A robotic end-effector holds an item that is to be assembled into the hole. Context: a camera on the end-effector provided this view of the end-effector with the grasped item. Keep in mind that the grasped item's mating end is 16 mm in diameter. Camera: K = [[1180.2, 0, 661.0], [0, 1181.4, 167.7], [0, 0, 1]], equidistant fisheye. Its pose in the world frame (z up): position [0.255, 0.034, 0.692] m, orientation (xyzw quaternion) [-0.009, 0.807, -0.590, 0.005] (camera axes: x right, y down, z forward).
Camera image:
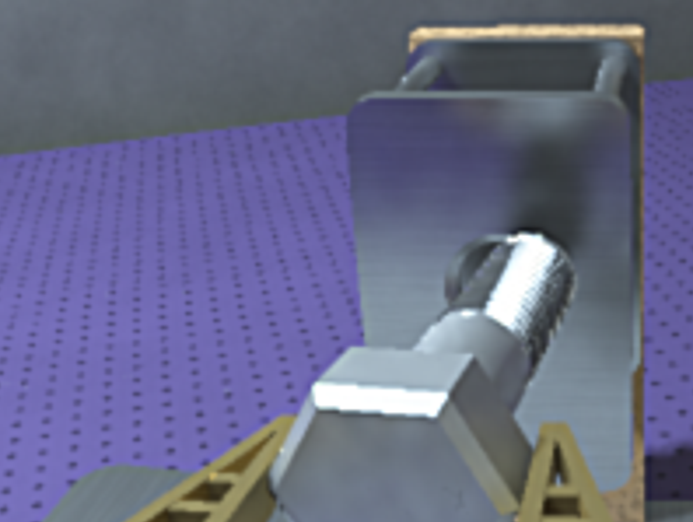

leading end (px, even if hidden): (531, 279)
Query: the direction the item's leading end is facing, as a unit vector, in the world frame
[-0.07, -0.99, -0.10]
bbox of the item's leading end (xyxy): [489, 237, 573, 319]
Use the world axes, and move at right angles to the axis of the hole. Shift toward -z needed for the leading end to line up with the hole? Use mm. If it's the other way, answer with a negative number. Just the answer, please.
7.1
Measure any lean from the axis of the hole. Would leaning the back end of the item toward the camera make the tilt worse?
Yes
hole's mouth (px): (502, 290)
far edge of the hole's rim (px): (488, 330)
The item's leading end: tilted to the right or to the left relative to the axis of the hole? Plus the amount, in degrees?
6° right
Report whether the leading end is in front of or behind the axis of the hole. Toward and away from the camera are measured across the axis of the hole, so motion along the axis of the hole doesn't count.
in front
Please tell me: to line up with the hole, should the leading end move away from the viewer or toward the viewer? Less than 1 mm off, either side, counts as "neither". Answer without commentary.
away
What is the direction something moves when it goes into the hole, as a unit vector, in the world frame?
[0.00, -1.00, 0.00]
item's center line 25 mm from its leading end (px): (498, 328)
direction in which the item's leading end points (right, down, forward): [0.09, -0.20, 0.98]
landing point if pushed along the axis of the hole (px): (539, 253)
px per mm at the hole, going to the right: 5.6
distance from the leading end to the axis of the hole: 9.9 mm
